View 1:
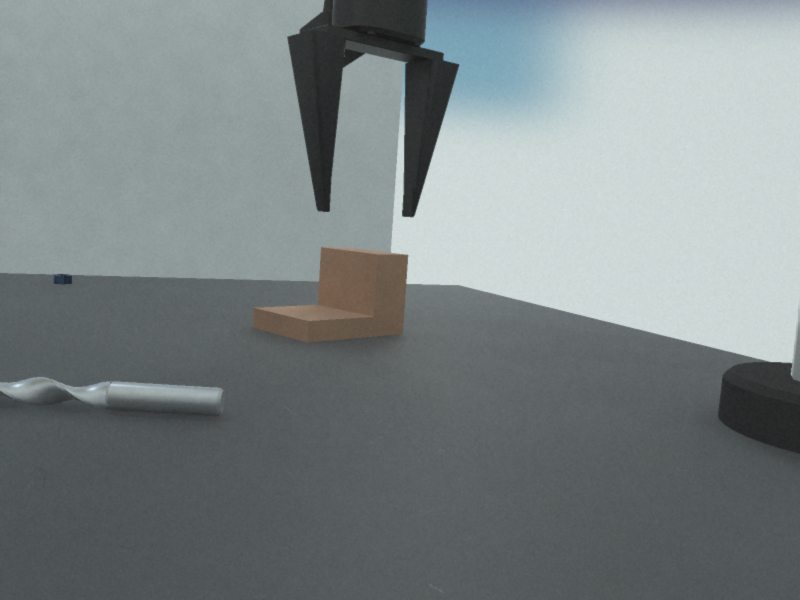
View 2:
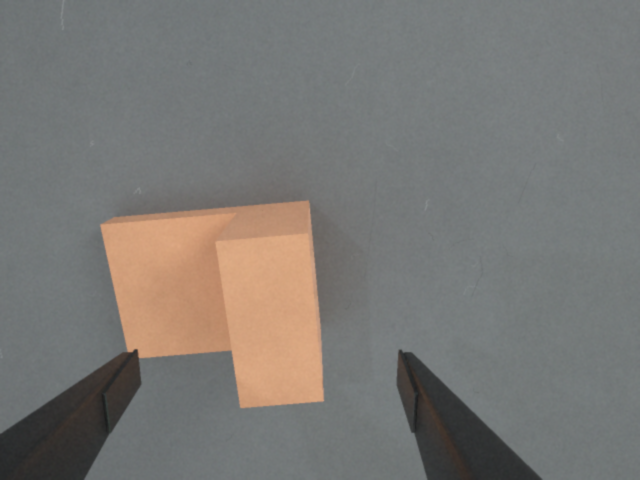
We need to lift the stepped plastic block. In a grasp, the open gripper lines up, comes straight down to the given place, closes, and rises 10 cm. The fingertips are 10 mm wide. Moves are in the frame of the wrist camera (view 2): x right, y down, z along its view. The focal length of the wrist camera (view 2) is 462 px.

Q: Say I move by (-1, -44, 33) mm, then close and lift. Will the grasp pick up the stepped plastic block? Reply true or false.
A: false
